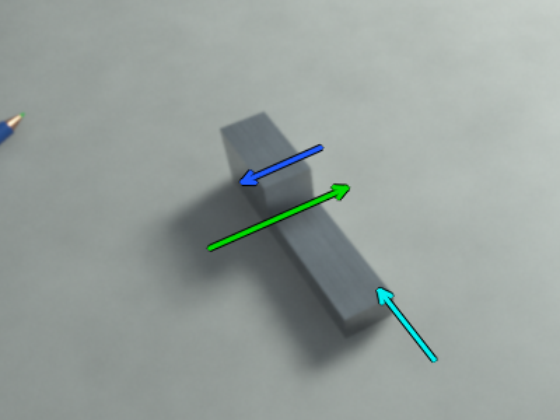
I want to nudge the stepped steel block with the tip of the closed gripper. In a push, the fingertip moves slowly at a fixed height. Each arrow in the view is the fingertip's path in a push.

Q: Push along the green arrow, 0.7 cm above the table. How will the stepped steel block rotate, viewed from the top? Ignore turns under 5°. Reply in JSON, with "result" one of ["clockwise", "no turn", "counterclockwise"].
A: {"result": "clockwise"}
